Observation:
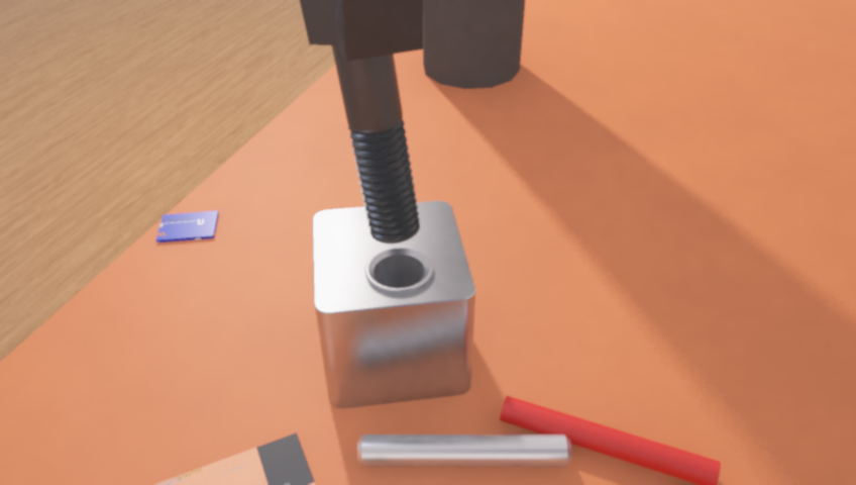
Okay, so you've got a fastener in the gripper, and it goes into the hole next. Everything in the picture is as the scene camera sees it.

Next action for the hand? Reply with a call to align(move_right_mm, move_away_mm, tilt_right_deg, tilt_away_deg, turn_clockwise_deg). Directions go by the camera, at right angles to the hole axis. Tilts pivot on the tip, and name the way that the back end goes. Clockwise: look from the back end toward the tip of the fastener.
align(0.8, 4.0, 6, -4, 0)
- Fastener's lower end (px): (395, 230)
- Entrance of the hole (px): (399, 267)
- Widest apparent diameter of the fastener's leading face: 47 px
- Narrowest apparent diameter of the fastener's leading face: 26 px
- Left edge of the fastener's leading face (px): (372, 233)
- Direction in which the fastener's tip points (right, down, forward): [0.12, 0.82, 0.56]
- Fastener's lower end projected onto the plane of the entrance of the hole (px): (397, 273)
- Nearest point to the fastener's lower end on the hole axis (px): (397, 223)
